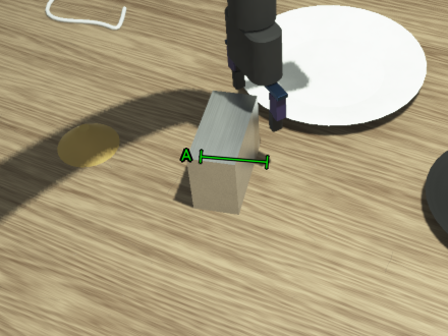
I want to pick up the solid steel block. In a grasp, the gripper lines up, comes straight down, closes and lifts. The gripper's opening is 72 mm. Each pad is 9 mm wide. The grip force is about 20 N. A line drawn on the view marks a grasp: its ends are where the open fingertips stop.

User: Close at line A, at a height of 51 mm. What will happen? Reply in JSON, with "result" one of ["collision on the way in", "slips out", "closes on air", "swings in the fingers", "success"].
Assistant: {"result": "collision on the way in"}
